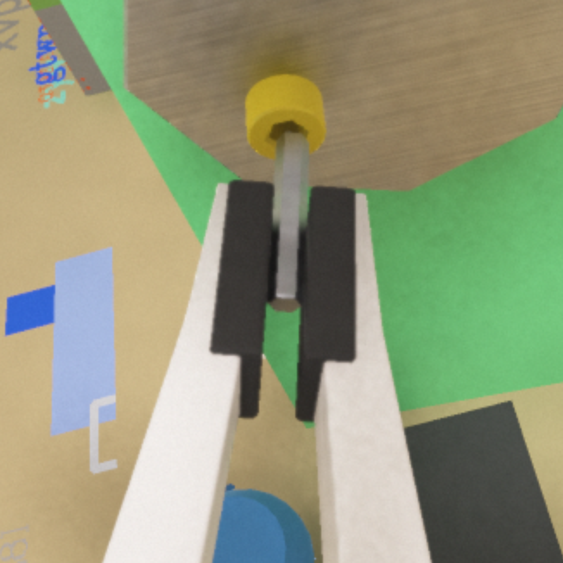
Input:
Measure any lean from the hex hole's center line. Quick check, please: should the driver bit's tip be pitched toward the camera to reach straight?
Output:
No
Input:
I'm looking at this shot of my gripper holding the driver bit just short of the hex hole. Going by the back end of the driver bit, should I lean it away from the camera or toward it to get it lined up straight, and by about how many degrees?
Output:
Toward the camera, 2°
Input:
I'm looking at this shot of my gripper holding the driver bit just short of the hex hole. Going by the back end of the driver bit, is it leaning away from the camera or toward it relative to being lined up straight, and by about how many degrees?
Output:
Away from the camera, 2°
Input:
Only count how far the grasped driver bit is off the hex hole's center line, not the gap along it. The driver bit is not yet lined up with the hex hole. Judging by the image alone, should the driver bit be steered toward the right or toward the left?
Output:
Toward the left
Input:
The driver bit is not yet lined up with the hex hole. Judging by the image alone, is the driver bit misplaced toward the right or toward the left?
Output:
Toward the right
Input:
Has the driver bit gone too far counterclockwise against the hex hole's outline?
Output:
No
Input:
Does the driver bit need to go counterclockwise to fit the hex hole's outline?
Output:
Yes
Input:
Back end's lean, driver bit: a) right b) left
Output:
b
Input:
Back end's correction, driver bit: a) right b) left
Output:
a
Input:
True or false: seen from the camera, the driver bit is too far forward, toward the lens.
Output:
False
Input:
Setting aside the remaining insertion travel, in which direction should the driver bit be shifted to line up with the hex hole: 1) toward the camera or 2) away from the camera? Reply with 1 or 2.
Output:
1
